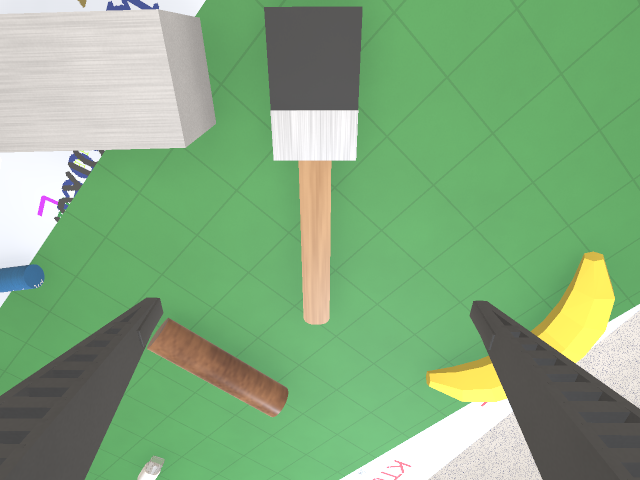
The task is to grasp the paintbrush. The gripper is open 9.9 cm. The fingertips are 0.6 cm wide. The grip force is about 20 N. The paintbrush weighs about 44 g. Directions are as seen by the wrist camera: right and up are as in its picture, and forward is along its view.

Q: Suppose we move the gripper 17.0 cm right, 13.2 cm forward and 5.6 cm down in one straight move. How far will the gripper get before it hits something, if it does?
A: All the way

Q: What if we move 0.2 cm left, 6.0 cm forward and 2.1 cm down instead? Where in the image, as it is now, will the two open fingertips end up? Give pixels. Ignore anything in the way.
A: (211, 326) and (416, 327)

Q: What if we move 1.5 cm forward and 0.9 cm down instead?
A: (180, 323) and (453, 325)
